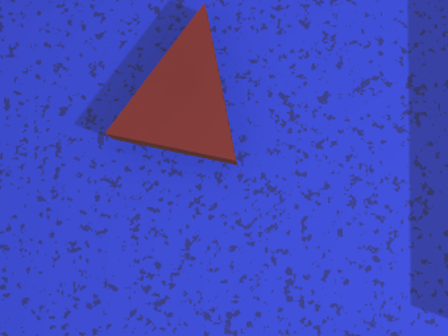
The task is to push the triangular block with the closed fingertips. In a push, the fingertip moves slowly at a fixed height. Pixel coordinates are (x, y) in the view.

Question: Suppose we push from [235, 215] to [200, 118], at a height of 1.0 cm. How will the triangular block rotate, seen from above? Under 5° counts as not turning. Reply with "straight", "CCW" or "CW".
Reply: CCW
